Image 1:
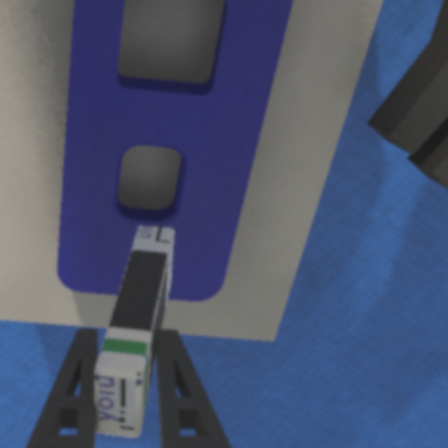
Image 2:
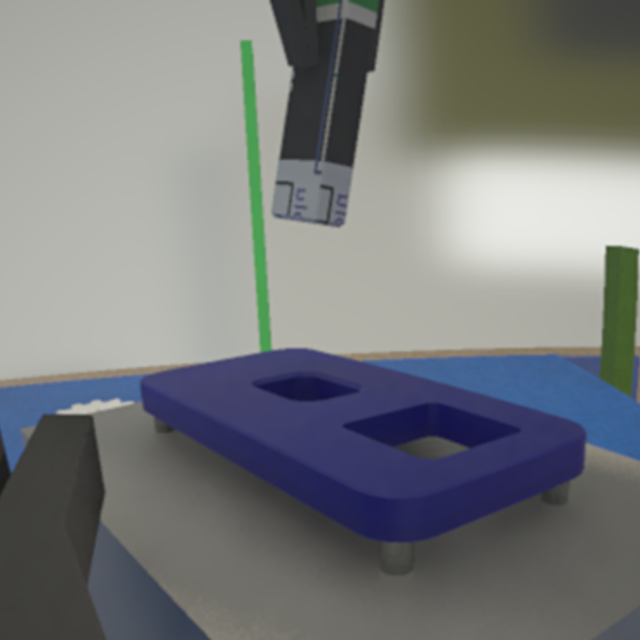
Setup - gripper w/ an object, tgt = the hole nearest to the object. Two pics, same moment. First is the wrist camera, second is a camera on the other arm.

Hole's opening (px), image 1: (149, 186)
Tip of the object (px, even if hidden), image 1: (155, 253)
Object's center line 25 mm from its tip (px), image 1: (139, 315)
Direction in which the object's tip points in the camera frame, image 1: [0.17, -0.54, 0.82]
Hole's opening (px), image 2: (306, 385)
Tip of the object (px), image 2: (306, 222)
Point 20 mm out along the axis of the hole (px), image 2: (301, 290)
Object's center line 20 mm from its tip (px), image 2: (321, 123)
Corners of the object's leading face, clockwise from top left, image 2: (274, 218), (298, 221), (339, 227), (315, 224)
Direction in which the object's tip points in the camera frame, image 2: [-0.14, 0.92, 0.36]
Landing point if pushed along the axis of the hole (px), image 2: (314, 387)
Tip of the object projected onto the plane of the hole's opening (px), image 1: (150, 176)
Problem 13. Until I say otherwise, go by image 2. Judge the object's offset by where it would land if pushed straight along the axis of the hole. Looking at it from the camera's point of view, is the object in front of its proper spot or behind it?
front
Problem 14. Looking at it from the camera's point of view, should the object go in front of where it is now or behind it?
behind
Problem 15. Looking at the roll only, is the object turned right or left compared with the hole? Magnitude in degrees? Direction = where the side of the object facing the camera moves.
5 degrees right
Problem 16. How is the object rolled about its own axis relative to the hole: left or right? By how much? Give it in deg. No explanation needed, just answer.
5 degrees right
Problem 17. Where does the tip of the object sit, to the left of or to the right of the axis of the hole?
Right
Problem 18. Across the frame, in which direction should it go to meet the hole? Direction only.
left
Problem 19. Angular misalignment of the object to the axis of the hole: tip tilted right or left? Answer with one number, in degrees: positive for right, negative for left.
-11
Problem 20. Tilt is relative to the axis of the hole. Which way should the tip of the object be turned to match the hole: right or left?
Right
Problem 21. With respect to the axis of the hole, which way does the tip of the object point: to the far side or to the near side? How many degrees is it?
1 degree to the near side
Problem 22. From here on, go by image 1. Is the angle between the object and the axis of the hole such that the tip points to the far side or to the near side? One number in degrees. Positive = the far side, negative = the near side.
7
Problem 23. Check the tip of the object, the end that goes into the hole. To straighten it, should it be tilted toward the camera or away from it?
Toward the camera
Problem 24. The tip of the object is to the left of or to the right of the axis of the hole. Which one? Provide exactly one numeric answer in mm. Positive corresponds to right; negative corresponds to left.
0.5
